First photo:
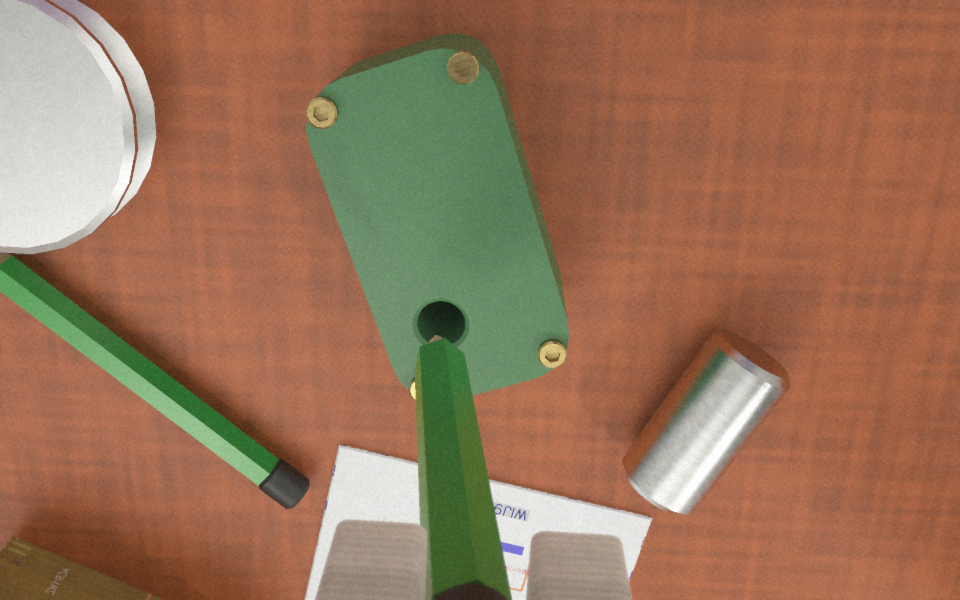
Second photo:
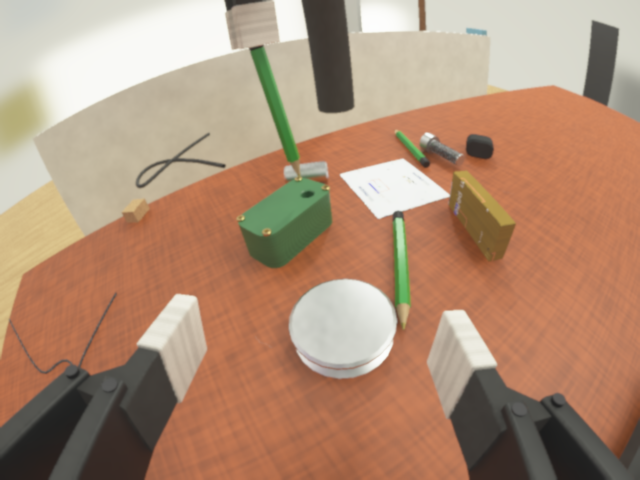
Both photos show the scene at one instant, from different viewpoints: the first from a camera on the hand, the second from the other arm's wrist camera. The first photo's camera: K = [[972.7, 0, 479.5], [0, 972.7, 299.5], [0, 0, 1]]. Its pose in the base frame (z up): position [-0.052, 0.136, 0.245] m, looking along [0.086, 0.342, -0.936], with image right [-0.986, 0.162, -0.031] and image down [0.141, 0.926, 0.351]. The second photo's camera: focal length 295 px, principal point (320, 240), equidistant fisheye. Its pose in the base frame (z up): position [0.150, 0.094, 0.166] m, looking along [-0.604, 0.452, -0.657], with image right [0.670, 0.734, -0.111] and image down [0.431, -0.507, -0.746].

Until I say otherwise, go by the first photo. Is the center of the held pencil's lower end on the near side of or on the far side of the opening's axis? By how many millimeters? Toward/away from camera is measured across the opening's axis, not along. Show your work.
The first photo: leading end at (436, 337), opening at (440, 325)
The second photo: leading end at (299, 178), opening at (307, 193)
Let g be the gap along the axis, d the offset away from the first photo's camera, and s the offset to the right in the first photo
s ≈ -0.5 mm
In the first photo it looks 2.7 mm out along the axis: 0.38 g + 0.92 d = 2.7
In the second photo it looks 13.5 mm out along the axis: 0.85 g + 0.14 d + 0.51 s = 13.5
Solving: g = 16.8 mm, d = -4.0 mm
=> near side, 4.0 mm

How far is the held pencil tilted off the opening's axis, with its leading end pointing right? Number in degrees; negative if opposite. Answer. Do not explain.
-5

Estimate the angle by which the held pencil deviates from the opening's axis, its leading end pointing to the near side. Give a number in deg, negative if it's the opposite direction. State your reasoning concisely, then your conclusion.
Leading end at (436, 337)
50 mm back along its center line: (446, 425)
If it were straight, that would be at (414, 452)
The difference has a component of 30.8 px to the near side
At about 5.3 px/mm, that's 30.8 / 5.3 = 5.8 mm
Its rear end leans asin(5.8 / 50) = 7° that way, so its leading end points to the far side
=> -7

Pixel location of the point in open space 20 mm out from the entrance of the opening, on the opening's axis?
(434, 360)

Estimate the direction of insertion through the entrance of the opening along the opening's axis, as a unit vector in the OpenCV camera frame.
[0.03, -0.35, 0.94]

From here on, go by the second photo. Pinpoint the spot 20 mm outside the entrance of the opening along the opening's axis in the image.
(303, 173)

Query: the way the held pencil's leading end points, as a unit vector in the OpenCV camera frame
[0.25, 0.75, 0.61]

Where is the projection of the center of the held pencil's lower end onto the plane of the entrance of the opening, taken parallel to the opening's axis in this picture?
(302, 195)

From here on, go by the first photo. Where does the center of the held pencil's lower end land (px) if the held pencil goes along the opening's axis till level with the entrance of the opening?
(442, 309)

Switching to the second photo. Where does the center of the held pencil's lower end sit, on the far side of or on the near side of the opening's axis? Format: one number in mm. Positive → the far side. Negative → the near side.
-1.5

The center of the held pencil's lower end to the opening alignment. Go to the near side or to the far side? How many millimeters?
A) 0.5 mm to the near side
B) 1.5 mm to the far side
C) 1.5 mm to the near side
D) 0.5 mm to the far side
B
